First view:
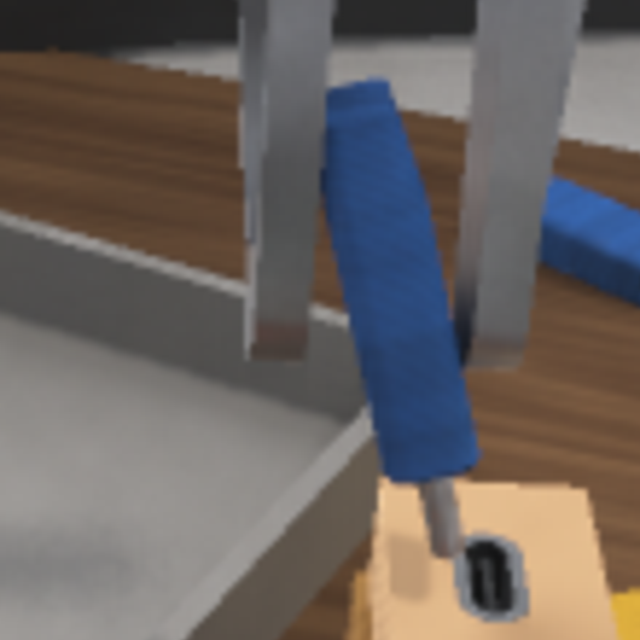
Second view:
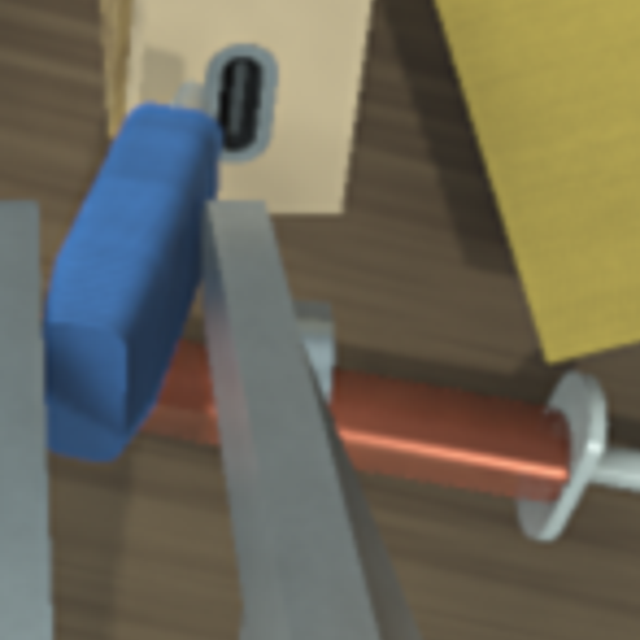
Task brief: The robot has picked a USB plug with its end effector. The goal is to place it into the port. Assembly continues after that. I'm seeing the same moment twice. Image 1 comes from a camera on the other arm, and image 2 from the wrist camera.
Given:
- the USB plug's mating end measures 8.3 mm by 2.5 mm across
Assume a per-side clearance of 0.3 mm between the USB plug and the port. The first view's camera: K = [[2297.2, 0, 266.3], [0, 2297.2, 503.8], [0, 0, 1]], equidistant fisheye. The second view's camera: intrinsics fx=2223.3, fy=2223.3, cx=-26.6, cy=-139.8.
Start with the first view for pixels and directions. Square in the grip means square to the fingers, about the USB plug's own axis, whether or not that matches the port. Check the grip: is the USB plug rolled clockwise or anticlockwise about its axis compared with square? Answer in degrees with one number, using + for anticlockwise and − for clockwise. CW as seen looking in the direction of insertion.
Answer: -1
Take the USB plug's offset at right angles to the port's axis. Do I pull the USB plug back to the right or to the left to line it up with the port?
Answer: right
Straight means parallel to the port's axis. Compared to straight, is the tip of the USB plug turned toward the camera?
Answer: Yes
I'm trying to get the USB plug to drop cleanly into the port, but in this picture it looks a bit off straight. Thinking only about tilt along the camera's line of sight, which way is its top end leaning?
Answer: Away from the camera
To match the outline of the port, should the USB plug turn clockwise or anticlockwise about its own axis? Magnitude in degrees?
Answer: 2° clockwise
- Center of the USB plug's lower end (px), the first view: (445, 535)
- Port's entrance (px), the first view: (490, 576)
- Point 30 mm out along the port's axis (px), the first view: (545, 205)
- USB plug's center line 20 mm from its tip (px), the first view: (390, 277)
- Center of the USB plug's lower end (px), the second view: (193, 130)
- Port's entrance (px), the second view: (238, 104)
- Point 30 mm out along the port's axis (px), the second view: (283, 404)
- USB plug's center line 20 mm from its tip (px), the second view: (129, 278)
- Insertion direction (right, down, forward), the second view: [0.01, -0.53, 0.85]
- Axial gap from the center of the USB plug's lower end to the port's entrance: 3 mm
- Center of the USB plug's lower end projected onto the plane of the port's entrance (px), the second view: (189, 101)
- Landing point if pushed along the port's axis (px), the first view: (440, 573)
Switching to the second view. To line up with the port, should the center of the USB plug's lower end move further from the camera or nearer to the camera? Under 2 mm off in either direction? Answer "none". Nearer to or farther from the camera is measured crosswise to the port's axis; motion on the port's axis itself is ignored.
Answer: none
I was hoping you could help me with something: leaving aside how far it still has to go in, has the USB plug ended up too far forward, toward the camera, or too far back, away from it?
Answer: forward
